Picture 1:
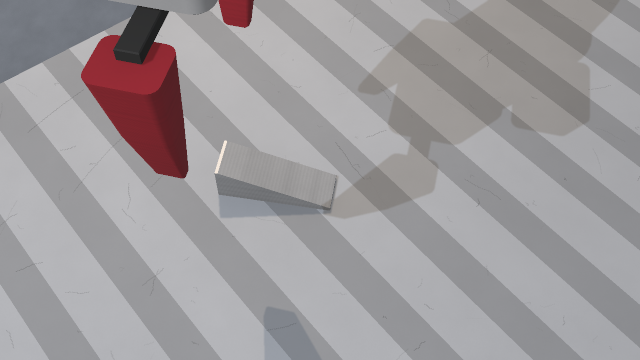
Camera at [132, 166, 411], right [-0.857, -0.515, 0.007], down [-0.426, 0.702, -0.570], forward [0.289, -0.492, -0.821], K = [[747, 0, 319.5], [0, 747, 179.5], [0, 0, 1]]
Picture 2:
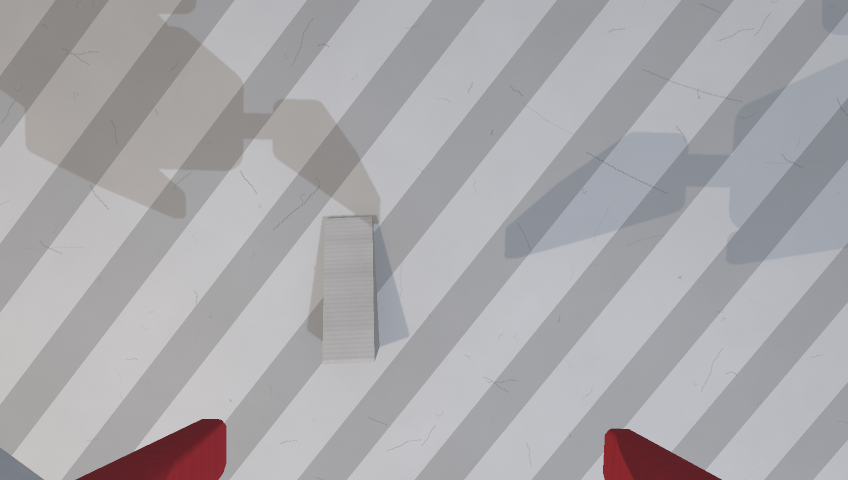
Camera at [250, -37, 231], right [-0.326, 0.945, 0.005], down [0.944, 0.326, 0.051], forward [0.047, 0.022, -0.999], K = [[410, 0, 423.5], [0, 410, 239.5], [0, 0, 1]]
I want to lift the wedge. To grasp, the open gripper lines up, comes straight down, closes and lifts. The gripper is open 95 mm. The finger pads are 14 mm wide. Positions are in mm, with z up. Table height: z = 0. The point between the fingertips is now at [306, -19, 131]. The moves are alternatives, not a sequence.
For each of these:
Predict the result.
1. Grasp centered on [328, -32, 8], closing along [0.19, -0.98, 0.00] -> It slips out as the fingers close.
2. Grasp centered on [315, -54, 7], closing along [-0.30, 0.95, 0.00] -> It's held firmly, and lifts cleanly.
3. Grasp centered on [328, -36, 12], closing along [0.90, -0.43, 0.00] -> It slips out as the fingers close.
